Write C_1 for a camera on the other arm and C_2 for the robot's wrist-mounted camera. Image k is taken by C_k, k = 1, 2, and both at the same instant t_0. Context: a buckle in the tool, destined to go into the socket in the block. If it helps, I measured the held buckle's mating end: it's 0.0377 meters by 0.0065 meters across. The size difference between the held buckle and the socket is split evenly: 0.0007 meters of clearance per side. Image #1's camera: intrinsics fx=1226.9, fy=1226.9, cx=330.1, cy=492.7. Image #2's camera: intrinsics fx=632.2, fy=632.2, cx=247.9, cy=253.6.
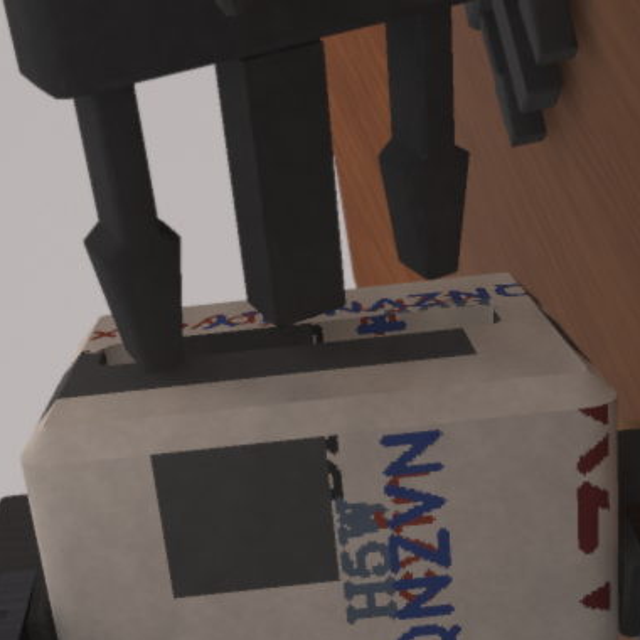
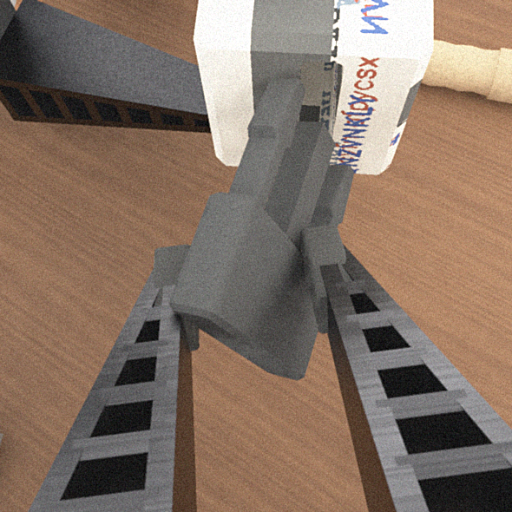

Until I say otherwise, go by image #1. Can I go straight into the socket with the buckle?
Not yet. Swing the buckle's back end 13.3° farther from the camera, pivoting on its leading end. Roll it 24.8° clockwise, as seen from its back end. Then guide it straight in.
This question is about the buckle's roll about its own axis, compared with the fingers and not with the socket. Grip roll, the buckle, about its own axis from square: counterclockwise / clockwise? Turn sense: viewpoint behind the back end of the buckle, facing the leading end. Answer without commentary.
Counterclockwise
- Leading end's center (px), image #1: [296, 307]
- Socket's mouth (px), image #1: [299, 334]
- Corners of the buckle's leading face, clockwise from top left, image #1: [122, 346], [426, 249], [460, 271], [147, 375]
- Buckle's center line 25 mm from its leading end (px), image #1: [267, 47]
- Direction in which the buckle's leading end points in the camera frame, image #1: [0.08, 0.80, 0.59]
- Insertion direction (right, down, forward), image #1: [0.10, 0.92, 0.39]
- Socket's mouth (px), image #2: [316, 119]
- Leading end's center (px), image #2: [316, 130]
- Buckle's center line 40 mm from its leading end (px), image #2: [255, 310]
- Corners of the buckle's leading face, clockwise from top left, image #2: [268, 79], [299, 78], [355, 174], [329, 172]
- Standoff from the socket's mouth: 2.6 mm
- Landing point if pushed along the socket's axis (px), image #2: [316, 119]
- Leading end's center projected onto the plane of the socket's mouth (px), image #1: [299, 334]
